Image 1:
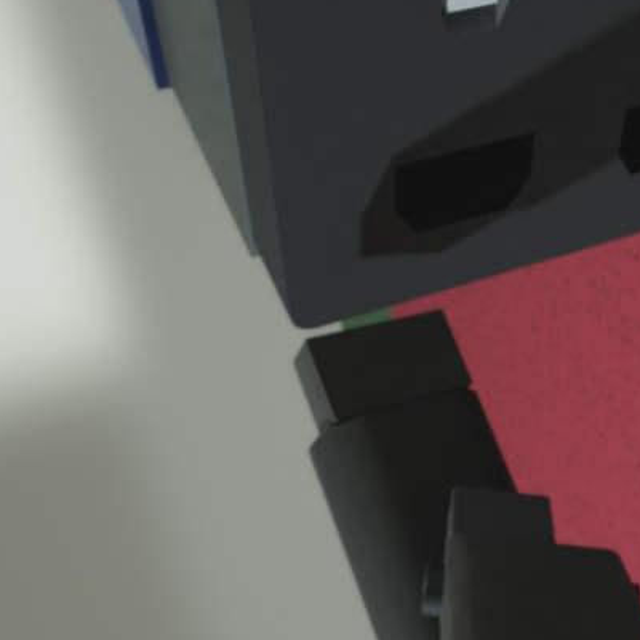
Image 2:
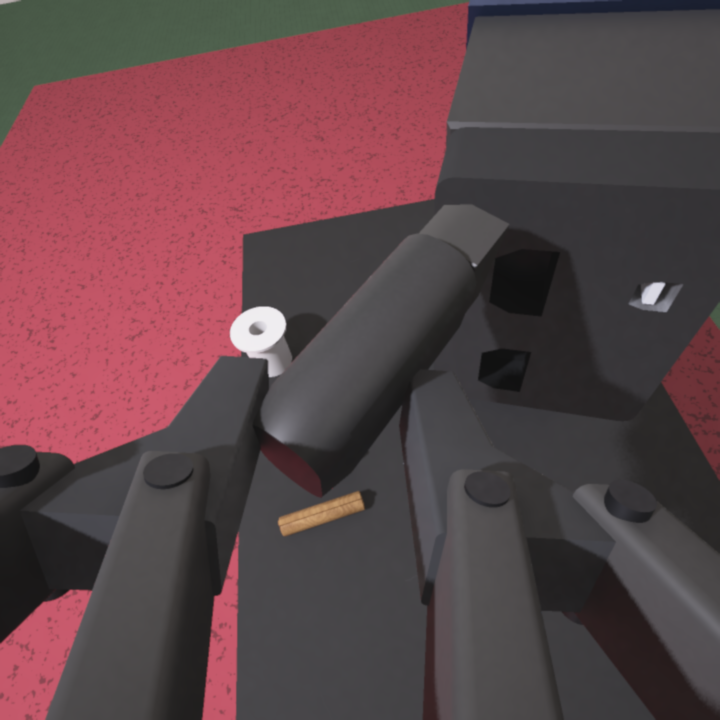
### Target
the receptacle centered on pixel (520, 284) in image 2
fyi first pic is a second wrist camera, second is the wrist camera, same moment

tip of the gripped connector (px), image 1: [362, 341]
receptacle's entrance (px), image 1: [464, 186]
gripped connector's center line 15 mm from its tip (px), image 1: [402, 443]
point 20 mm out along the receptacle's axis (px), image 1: [531, 282]
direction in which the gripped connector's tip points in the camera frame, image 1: [-0.37, -0.90, 0.23]
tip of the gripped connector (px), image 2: [464, 247]
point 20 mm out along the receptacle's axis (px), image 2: [513, 356]
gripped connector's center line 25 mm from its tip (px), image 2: [389, 340]
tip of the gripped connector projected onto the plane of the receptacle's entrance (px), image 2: [472, 208]
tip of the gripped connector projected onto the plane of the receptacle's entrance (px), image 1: [334, 286]

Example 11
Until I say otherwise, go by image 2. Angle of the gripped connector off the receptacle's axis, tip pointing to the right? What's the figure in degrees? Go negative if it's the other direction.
22

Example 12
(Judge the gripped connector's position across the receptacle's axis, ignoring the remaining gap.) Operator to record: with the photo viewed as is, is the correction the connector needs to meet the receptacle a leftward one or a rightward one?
Rightward

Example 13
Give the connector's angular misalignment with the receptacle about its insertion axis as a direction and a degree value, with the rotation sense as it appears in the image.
clockwise 11 deg

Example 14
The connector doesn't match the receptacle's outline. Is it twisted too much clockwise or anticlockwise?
clockwise

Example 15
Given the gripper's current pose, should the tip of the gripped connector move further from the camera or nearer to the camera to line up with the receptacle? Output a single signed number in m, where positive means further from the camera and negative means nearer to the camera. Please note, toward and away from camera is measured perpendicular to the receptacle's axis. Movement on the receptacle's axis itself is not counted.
0.020

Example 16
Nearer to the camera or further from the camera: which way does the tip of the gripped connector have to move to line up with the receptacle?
further

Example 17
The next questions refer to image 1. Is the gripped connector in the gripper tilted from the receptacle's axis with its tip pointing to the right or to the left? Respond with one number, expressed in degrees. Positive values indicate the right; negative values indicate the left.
8
